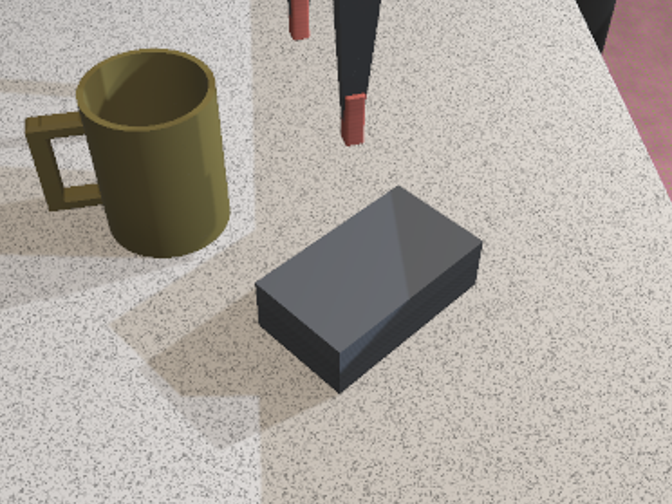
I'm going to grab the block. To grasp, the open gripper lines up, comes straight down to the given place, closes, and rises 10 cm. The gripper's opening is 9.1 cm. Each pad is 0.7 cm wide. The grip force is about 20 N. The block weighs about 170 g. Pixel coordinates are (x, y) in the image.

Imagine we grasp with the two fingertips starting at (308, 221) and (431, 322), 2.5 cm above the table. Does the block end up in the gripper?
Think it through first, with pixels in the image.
Way in: clear.
The fingers overlap it by 0.8 cm from their tips.
Width at the pads: 5.8 cm
Once gripped, the pads press on it head-on.
Weight: about 170 g
Center of mass: (370, 283), 0.1 cm horizontally from the middle of where it's gripped
The pads can hold that.
Answer: Yes.
